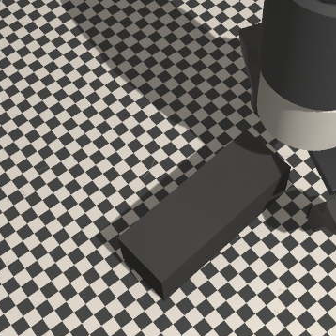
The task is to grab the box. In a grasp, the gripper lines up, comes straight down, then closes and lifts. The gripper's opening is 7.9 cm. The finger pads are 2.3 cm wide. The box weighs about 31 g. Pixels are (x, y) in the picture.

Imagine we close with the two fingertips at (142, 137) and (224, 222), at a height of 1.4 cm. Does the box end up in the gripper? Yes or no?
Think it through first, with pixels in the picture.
Way in: a finger hits the box at (241, 199).
Answer: No
